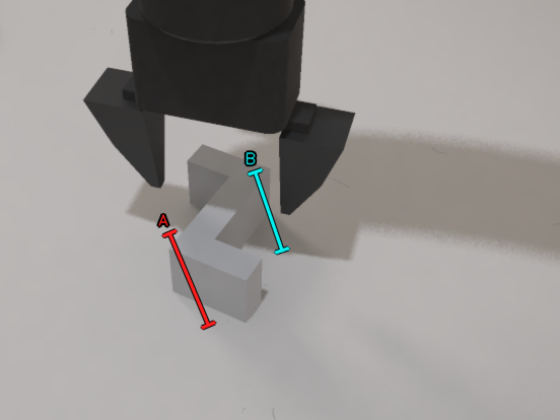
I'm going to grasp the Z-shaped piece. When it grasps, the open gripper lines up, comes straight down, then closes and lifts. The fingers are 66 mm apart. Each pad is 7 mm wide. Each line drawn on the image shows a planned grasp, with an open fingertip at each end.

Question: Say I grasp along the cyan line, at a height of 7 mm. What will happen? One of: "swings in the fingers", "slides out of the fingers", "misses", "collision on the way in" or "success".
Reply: slides out of the fingers
